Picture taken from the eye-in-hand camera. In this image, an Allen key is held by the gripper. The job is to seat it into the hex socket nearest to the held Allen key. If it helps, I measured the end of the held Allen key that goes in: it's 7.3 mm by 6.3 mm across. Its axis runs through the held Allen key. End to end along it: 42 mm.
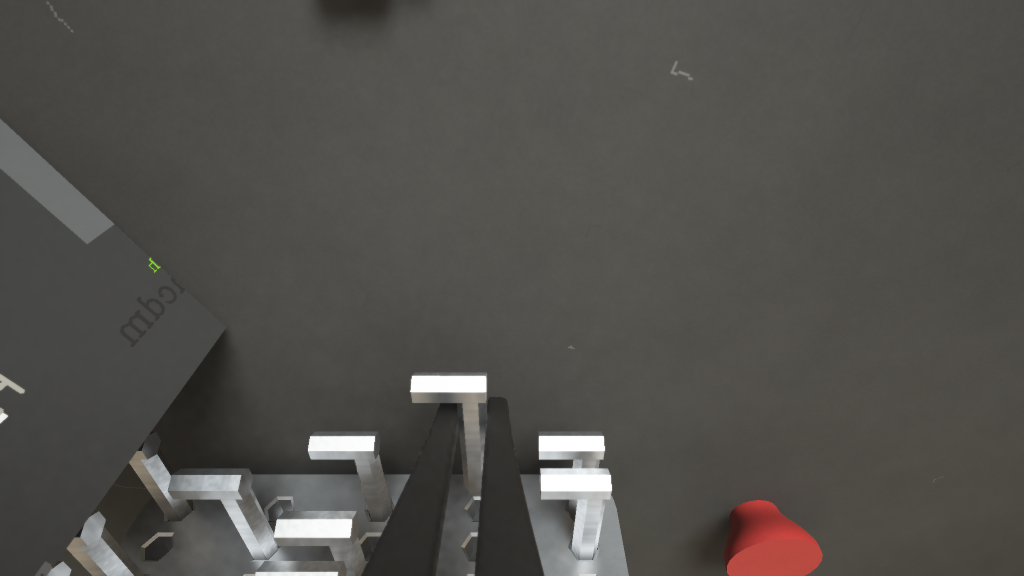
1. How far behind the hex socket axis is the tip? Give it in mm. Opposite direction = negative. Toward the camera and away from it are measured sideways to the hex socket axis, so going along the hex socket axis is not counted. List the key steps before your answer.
Tip at [477, 485], hex socket at [479, 508]
Gap along the axis ≈ 16.1 mm
Pushed straight in, it lands at [479, 517]
Its miss has a component of 8.9 px toward the viewer
Scale that way ≈ 3.13 px/mm
Offset = 8.9 / 3.13 = 2.8 mm
Answer: -2.8
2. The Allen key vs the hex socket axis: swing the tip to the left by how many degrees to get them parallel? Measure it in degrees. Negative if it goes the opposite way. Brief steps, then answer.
Tip at [477, 485]
30 mm back along its center line: [472, 411]
If it were straight, that would be at [472, 411]
The difference has a component of 0.0 px to the right
At about 4.12 px/mm, that's 0.0 / 4.12 = 0.0 mm
Its back end leans asin(0.0 / 30) = 0° that way
Answer: 0
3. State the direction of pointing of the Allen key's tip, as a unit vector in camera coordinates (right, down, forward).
[0.00, 0.82, 0.57]
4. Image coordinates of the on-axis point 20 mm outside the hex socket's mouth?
[477, 467]
